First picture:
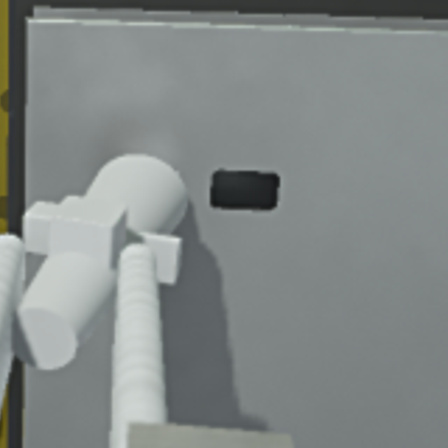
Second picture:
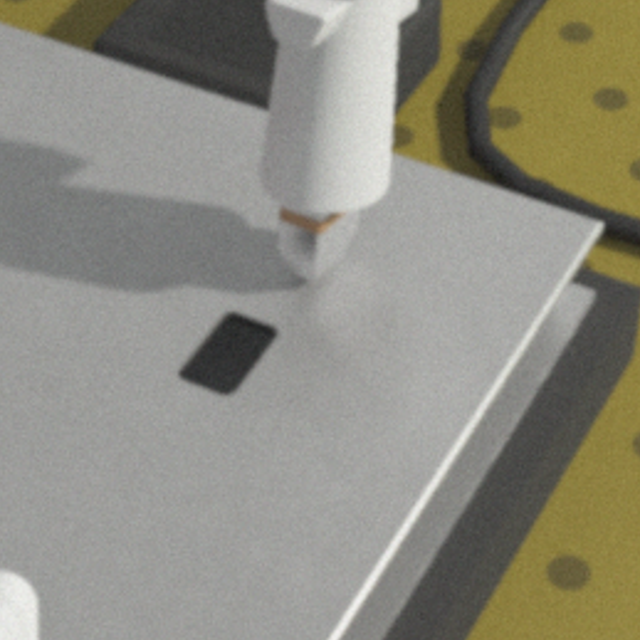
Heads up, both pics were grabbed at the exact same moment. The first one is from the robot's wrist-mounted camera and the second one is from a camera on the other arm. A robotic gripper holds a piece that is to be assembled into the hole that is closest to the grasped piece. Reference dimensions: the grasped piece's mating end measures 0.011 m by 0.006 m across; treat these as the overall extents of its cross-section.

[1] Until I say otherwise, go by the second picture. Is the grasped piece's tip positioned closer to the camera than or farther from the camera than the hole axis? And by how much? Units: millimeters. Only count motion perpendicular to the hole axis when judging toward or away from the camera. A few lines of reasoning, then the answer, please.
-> The second picture: leading end at (314, 265), hole at (228, 352)
The first picture: leading end at (154, 175), hole at (244, 190)
Let g be the gap along the axis, d the offset away from the second picture's camera, and s the offset to the right in the second picture
s ≈ 11.4 mm
In the second picture it looks 10.1 mm out along the axis: 0.69 g + 0.72 d - 0.03 s = 10.1
In the first picture it looks -15.2 mm across the axis (right is positive): -0.99 d - 0.17 s = -15.2
Solving: g = 1.2 mm, d = 13.4 mm
Answer: 13.4 mm farther
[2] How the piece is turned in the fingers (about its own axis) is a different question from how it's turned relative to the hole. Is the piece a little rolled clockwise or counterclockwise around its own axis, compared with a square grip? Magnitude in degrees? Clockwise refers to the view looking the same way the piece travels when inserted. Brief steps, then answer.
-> Across its leading end, its midline runs from (302, 260) to (327, 270)
Square in the fingers, that would run from (302, 260) to (327, 270)
So it's rolled about 0°
Answer: 0 degrees
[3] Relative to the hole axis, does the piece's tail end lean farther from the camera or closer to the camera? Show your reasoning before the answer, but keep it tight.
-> Leading end at (314, 265)
30 mm back along its center line: (337, 48)
If it were straight, that would be at (307, 75)
The difference has a component of 31.2 px farther from the camera
At about 5.43 px/mm, that's 31.2 / 5.43 = 5.7 mm
Its tail end leans asin(5.7 / 30) = 11° that way, so its leading end points closer to the camera
Answer: farther
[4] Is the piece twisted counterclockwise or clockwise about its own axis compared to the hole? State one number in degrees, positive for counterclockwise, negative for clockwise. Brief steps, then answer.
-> Across its leading end, its midline runs from (302, 260) to (327, 270)
Matched to the hole, that would run from (301, 260) to (327, 270)
So it's rolled about 2° clockwise
Answer: -2
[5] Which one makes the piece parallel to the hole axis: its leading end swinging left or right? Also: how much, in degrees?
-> 7 degrees right
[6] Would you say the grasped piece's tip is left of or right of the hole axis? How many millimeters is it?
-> 11.4 mm right
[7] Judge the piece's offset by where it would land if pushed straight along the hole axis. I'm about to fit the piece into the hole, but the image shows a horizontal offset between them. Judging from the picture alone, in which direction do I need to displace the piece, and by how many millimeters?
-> Left, 11.4 mm.
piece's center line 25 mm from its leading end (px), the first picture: (123, 219)
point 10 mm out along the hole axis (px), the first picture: (250, 209)
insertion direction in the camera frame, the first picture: [0.08, -0.33, 0.94]
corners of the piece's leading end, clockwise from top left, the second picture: (288, 272), (315, 249), (340, 258), (314, 281)
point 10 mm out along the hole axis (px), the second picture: (223, 294)
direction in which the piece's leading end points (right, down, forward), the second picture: [-0.09, 0.77, 0.63]
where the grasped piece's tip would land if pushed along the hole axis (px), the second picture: (314, 270)
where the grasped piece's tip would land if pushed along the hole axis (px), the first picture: (154, 174)
